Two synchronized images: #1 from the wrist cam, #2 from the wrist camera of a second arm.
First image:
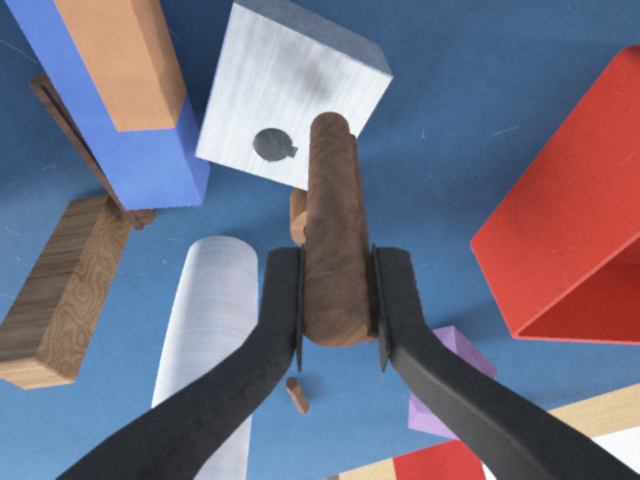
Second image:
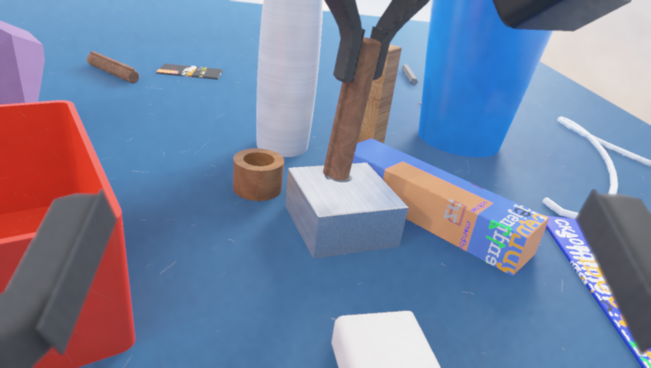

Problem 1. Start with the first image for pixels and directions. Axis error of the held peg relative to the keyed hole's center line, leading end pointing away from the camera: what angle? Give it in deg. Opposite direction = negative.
2
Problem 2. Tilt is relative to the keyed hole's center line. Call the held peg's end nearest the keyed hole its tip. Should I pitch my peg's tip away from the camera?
No.
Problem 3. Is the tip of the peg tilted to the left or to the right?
The tip is tilted to the right.
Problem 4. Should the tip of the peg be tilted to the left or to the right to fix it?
The tip should be tilted to the left.
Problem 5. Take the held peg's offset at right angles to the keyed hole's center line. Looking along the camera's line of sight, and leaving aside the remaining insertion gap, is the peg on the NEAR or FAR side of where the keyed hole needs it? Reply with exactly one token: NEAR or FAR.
NEAR
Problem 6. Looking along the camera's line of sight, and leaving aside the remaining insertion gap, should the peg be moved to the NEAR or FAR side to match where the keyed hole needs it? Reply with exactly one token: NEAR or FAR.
FAR
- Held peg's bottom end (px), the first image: [329, 129]
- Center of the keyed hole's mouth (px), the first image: [272, 146]
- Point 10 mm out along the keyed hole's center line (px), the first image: [272, 163]
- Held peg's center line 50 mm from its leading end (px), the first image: [333, 251]
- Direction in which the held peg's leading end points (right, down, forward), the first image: [0.00, -0.72, 0.70]
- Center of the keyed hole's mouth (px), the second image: [340, 176]
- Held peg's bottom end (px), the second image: [337, 175]
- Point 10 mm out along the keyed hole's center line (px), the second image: [342, 160]
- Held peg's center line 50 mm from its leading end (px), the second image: [359, 80]
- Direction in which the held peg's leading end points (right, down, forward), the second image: [-0.19, 0.87, 0.45]
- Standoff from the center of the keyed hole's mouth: 12.3 mm
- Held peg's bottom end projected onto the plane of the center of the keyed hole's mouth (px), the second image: [334, 195]
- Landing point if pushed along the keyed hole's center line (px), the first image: [326, 108]
